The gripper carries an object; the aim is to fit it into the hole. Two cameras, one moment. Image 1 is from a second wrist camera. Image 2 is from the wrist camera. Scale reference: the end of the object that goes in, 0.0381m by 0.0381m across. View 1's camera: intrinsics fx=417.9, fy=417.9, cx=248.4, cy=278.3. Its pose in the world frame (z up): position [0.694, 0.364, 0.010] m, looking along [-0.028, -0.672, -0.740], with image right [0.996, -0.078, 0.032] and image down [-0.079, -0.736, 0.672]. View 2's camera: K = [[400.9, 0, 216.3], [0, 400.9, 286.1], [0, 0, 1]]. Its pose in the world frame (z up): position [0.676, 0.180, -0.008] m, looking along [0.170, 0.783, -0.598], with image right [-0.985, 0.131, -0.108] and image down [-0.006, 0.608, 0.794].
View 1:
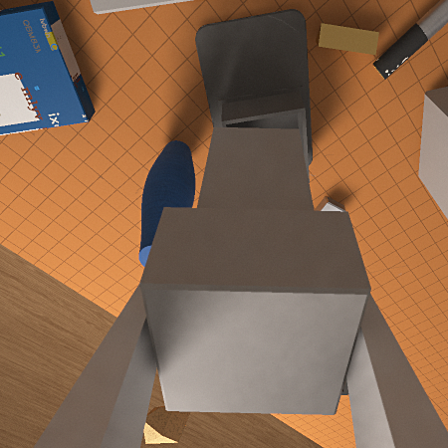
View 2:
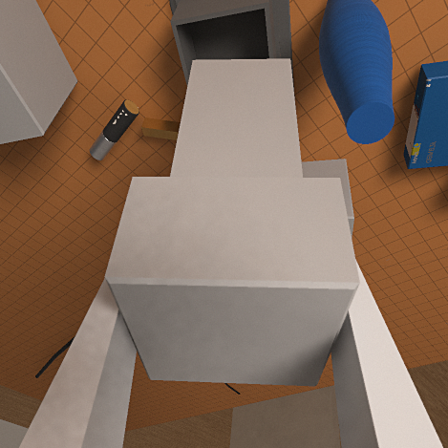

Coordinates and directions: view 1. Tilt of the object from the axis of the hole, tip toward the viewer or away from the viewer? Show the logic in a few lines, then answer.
If it were straight, the object would be seen about 28° from end-on
It's seen about 26° from end-on
Its rear end leans 28 - 26 = 2° toward the viewer, so its tip points away from the viewer
Final answer: away
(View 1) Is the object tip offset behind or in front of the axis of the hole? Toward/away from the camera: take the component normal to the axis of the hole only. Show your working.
View 1: tip at (255, 167), hole at (268, 154)
View 2: tip at (240, 105), hole at (227, 64)
Let g be the gap along the axis, d the offset away from view 1's camera, and s the offset to the right in view 1
s ≈ -7.2 mm
In view 1 it looks 5.2 mm out along the axis: 0.44 g + 0.9 d + 0.03 s = 5.2
In view 2 it looks 14.1 mm out along the axis: 0.41 g - 0.85 d + 0.33 s = 14.1
Solving: g = 26.2 mm, d = -6.8 mm
Final answer: in front
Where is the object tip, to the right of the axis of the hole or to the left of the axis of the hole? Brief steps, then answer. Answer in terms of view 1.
Tip at (255, 167), hole at (268, 154)
Gap along the axis ≈ 26.0 mm
Pushed straight in, it lands at (253, 144)
Its miss has a component of 13.7 px to the left
Scale that way ≈ 1.9 px/mm
Offset = 13.7 / 1.9 = 7.2 mm
Final answer: left
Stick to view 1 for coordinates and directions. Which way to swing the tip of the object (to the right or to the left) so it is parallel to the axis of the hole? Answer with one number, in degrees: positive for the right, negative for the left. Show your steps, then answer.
Tip at (255, 167)
50 mm back along its center line: (254, 226)
If it were straight, that would be at (260, 228)
The difference has a component of 6.0 px to the left
At about 2.58 px/mm, that's 6.0 / 2.58 = 2.3 mm
Its rear end leans asin(2.3 / 50) = 3° that way, so its tip points to the right
Final answer: -3
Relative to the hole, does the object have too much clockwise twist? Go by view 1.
Yes.
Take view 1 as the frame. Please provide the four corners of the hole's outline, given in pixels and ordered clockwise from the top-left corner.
(225, 124), (301, 112), (306, 180), (238, 190)
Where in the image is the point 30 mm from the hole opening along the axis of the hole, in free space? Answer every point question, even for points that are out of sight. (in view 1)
(272, 182)
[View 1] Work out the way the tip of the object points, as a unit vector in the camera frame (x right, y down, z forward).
[0.02, -0.66, 0.75]
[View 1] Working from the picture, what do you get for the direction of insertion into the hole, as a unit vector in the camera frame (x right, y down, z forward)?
[-0.03, -0.67, 0.74]
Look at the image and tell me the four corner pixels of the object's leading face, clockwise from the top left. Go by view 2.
(192, 59), (290, 58), (281, 144), (199, 144)
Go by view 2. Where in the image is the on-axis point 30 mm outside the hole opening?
(220, 97)
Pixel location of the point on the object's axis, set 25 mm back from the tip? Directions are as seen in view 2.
(239, 140)
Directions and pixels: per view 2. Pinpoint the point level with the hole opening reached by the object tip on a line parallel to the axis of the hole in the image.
(244, 76)
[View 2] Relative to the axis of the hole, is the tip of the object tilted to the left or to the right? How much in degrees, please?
3° left
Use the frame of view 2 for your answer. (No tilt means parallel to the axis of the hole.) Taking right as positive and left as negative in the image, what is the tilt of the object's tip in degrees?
-3°
